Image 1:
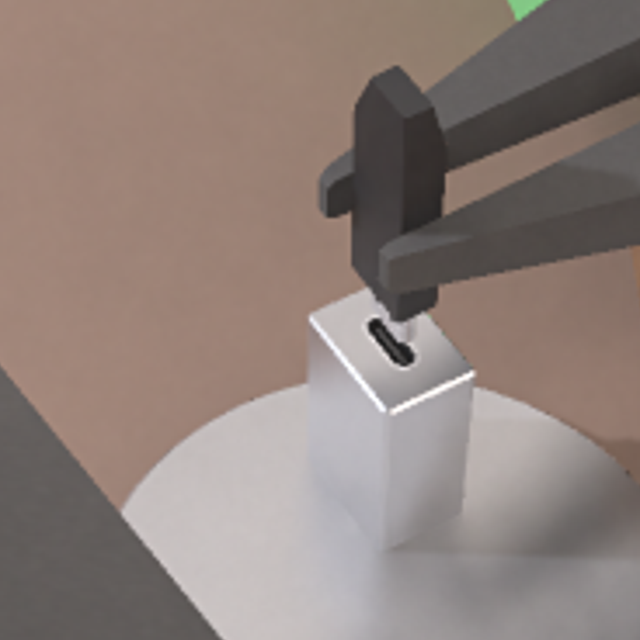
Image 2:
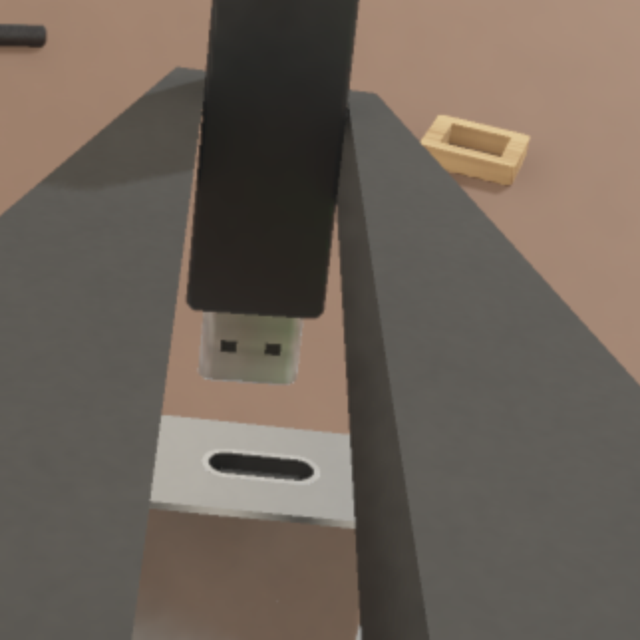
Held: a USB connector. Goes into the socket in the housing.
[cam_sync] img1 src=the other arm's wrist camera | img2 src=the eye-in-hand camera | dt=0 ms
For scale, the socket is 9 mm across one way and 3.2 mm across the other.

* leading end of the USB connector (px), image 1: [392, 320]
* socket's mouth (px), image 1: [391, 341]
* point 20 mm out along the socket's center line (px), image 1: [396, 238]
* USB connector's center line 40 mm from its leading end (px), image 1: [401, 109]
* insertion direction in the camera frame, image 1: [0.05, 0.65, 0.76]
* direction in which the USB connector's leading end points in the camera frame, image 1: [0.06, 0.60, 0.80]
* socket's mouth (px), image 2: [261, 466]
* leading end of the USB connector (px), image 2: [247, 377]
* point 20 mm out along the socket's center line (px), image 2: [295, 253]
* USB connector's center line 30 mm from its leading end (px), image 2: [281, 33]
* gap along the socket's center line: 7 mm
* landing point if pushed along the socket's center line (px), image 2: [235, 454]
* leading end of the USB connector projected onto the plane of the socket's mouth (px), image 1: [390, 358]
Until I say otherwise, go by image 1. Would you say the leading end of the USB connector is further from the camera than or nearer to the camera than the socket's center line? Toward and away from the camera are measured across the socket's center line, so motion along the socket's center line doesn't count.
nearer
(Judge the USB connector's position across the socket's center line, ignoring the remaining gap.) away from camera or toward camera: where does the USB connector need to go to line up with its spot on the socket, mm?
away from camera, 3 mm
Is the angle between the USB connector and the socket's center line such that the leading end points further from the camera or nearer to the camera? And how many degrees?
further, 4 degrees
